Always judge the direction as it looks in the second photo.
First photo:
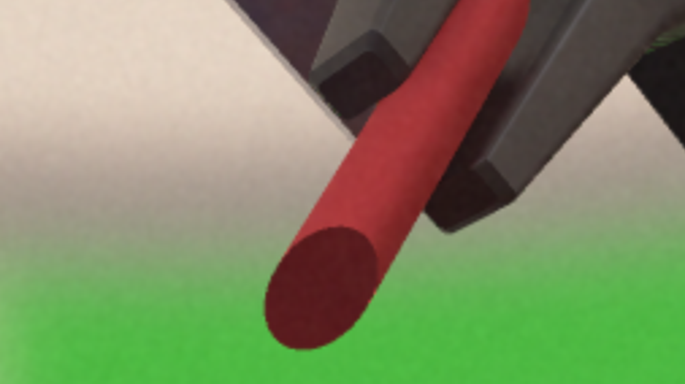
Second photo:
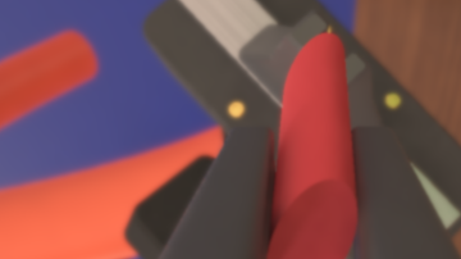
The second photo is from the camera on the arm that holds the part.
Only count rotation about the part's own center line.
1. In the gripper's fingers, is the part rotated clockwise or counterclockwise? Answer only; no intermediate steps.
Clockwise
